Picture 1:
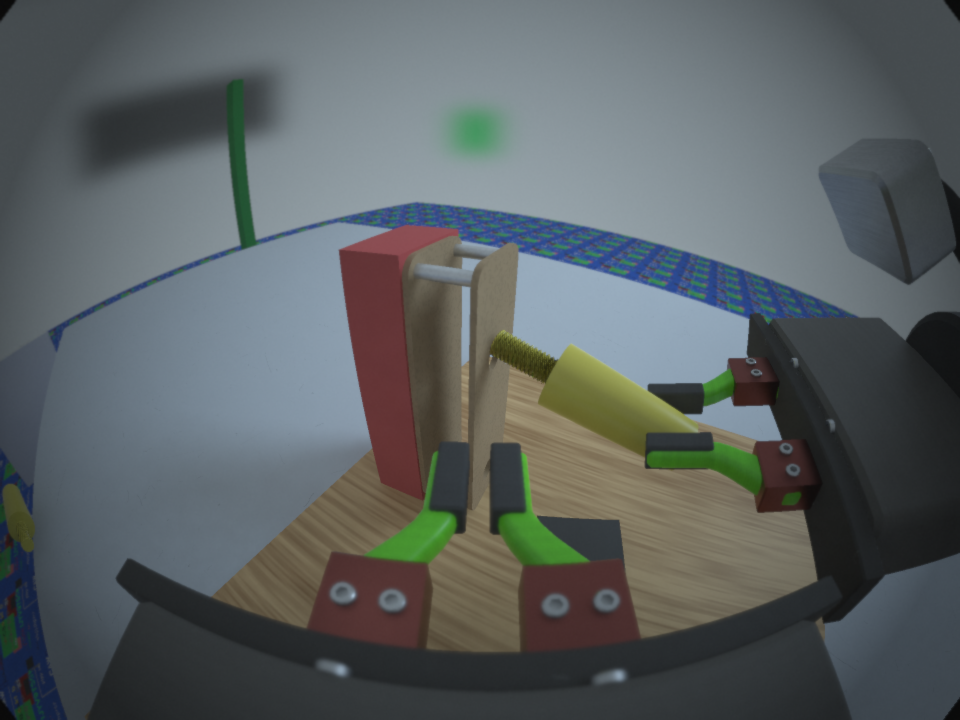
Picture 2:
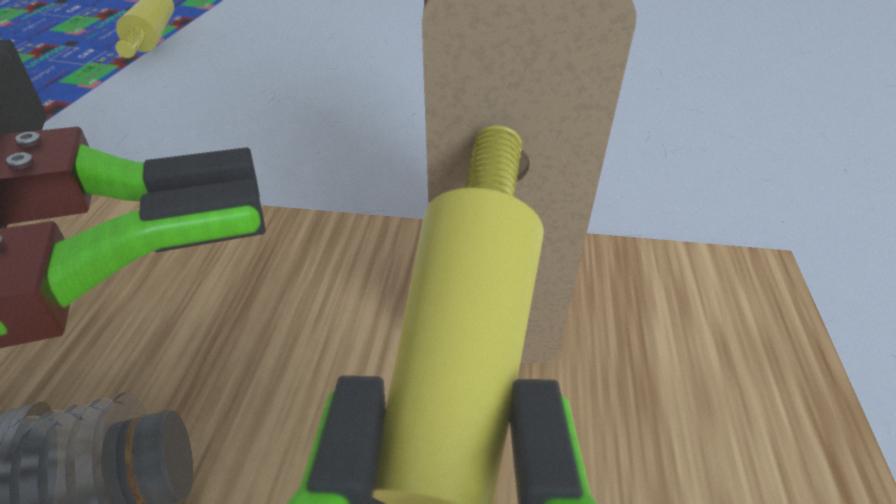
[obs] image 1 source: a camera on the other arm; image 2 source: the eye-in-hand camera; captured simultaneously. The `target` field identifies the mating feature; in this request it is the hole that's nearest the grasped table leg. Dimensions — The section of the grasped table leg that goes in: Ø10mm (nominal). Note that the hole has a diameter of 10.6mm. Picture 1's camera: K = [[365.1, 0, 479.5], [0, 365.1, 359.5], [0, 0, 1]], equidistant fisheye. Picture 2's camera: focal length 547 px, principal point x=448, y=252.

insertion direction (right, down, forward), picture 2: [0.02, -0.70, 0.71]
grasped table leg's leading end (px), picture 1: x=497, y=342
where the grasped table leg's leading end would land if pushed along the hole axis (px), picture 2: x=498, y=138
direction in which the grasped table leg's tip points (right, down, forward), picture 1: [-0.82, -0.47, 0.32]
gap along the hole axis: 0.13 cm
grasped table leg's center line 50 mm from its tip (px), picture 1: x=628, y=415
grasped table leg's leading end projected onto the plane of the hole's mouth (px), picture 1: x=493, y=341
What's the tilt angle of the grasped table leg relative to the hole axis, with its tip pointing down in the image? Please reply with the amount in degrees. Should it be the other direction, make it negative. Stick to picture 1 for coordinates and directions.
-15
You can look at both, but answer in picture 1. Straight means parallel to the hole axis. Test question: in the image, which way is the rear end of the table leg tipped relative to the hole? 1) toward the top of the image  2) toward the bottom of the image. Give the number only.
2
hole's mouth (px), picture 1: x=494, y=356
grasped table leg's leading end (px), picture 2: x=498, y=141
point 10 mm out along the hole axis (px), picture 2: x=507, y=193
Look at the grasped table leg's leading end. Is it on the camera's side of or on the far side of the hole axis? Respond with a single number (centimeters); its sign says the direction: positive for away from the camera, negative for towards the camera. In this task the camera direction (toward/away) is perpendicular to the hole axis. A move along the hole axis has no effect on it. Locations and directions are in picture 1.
-0.53
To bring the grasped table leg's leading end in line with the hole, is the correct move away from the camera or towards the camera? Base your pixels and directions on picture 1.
away
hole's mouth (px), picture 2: x=505, y=165
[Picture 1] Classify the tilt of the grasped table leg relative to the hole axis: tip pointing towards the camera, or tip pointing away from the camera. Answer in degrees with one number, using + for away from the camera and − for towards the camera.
2
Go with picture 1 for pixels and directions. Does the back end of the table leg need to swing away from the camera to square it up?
Yes
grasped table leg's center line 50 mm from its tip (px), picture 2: x=457, y=363
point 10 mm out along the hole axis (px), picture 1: x=521, y=362
